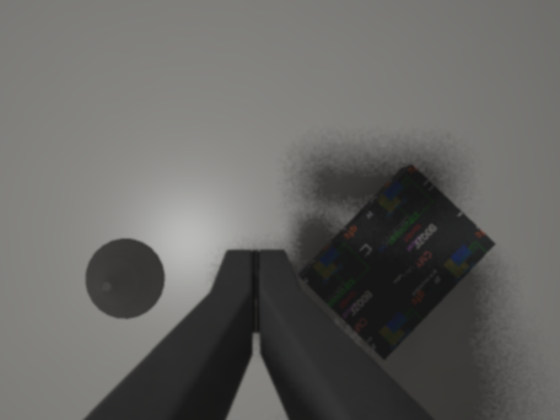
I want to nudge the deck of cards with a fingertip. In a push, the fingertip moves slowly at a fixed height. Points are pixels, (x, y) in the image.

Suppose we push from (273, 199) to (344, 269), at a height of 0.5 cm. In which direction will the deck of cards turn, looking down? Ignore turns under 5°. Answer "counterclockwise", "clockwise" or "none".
counterclockwise
